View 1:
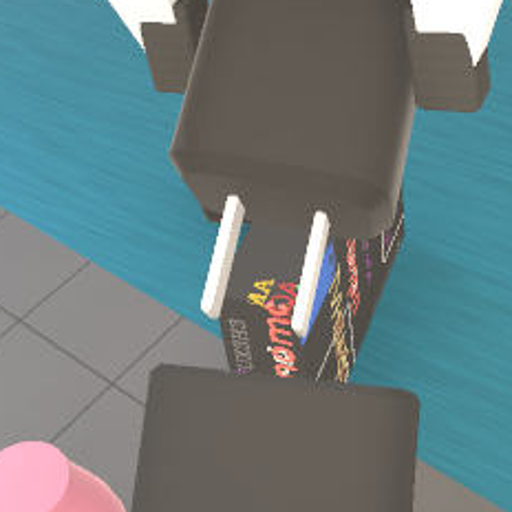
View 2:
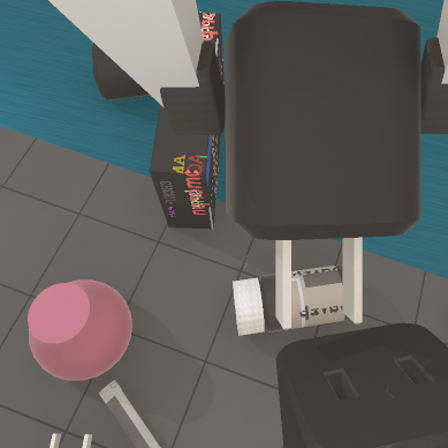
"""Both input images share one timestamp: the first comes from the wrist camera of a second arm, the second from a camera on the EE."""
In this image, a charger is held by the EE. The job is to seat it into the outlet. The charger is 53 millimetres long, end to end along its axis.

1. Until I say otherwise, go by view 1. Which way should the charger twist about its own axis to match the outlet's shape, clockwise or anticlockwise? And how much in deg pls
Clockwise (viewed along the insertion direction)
1° clockwise
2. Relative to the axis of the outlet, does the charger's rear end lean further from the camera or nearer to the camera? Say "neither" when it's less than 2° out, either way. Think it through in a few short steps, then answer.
Leading end at x=253, y=324
30 mm back along its center line: x=299, y=122
If it were straight, that would be at x=277, y=114
The difference has a component of 3.7 px further from the camera
At about 1.66 px/mm, that's 3.7 / 1.66 = 2.2 mm
Its rear end leans asin(2.2 / 30) = 4° that way, so its leading end points nearer to the camera
Final answer: Further
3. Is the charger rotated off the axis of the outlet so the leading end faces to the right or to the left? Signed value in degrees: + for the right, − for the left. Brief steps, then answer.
Leading end at x=253, y=324
30 mm back along its center line: x=299, y=122
If it were straight, that would be at x=277, y=114
The difference has a component of 23.2 px to the right
At about 6.84 px/mm, that's 23.2 / 6.84 = 3.4 mm
Its rear end leans asin(3.4 / 30) = 7° that way, so its leading end points to the left
Final answer: -7
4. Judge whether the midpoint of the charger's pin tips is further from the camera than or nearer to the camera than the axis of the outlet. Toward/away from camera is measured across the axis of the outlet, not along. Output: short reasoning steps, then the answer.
View 1: leading end at x=253, y=324, outlet at x=289, y=378
View 2: leading end at x=318, y=321, outlet at x=377, y=376
Let g be the gap along the axis, d the offset away from view 1's camera, and s the offset to the right in view 1
s ≈ -5.5 mm
In view 1 it looks 6.6 mm out along the axis: 1.0 g - 0.01 d = 6.6
In view 2 it looks -9.8 mm across the axis (right is positive): -0.49 d + 0.87 s = -9.8
Solving: g = 6.7 mm, d = 10.2 mm
Final answer: Further
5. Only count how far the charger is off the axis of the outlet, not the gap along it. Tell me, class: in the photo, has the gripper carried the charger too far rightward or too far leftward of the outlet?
It has carried it too far leftward.
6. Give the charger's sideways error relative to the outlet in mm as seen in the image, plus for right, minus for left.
-5.5 mm
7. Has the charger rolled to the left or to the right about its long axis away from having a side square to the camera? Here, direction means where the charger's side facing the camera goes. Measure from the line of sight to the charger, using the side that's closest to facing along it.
Left
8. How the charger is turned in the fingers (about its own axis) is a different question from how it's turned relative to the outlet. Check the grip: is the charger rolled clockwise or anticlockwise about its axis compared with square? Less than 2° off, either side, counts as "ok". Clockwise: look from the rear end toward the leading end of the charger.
Anticlockwise
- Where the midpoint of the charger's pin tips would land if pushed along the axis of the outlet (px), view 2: x=320, y=357
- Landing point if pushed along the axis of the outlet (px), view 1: x=247, y=374
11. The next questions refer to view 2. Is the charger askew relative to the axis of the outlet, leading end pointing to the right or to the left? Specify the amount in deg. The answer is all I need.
4° left
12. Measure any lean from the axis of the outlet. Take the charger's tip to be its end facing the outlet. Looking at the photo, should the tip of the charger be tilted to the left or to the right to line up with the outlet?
To the right.
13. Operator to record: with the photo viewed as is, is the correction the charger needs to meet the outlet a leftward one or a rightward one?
Rightward
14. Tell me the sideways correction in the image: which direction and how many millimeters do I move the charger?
Right, 9.4 mm
